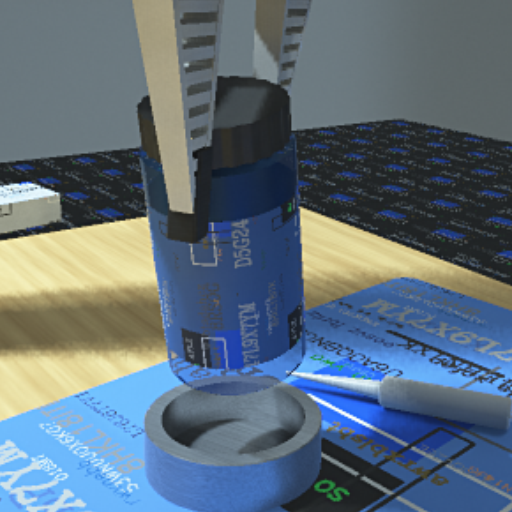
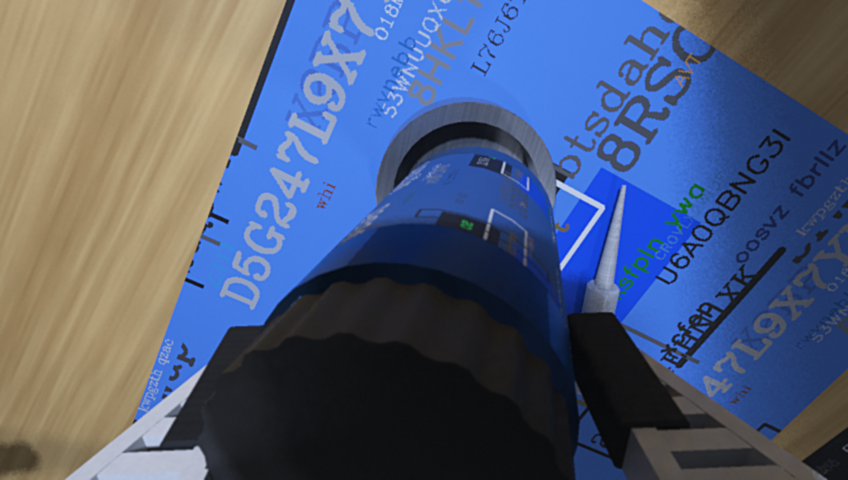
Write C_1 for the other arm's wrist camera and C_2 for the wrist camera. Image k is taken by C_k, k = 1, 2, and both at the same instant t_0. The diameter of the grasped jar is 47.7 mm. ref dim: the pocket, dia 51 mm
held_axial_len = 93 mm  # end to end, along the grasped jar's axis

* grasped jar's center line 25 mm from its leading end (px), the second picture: (459, 258)
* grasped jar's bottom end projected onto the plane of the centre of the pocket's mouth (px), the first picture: (237, 416)
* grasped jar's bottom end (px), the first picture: (238, 353)

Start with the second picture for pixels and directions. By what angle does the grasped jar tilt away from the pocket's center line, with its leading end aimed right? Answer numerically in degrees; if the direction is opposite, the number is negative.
12
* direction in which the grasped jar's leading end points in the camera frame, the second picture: [0.22, -0.37, 0.90]
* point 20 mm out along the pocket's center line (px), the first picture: (234, 363)

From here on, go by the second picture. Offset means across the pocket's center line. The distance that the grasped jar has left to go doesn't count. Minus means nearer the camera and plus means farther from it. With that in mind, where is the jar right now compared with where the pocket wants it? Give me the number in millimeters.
+1.4 mm
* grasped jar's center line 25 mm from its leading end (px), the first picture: (232, 293)
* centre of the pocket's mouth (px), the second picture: (466, 196)
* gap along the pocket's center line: 24.3 mm
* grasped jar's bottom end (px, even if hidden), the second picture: (471, 224)
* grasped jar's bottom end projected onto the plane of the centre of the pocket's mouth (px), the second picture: (464, 200)
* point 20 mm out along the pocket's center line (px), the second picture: (471, 214)
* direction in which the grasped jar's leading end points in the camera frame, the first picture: [0.03, 0.89, 0.45]
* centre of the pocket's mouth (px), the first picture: (233, 415)

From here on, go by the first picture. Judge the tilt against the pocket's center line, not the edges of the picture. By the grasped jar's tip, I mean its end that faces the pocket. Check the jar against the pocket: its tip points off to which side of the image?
Right
